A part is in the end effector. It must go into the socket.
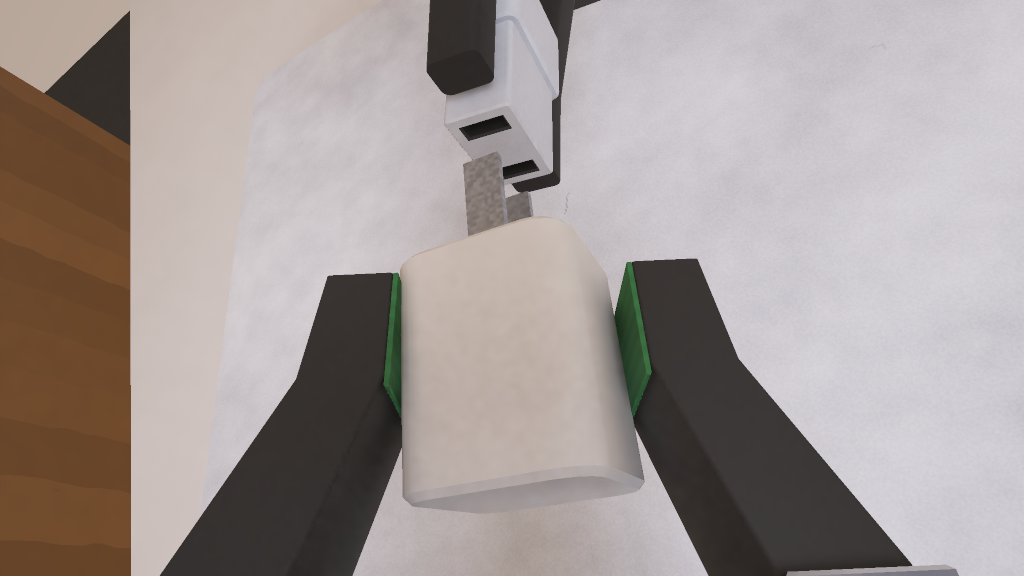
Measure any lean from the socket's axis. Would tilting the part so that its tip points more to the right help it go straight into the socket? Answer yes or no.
yes
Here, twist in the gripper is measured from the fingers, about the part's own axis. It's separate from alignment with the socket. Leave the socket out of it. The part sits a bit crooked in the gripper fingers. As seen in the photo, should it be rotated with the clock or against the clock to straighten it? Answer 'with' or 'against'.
with
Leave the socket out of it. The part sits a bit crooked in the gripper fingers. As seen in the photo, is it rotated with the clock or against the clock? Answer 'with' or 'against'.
against
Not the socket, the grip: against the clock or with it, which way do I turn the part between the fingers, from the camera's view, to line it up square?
with
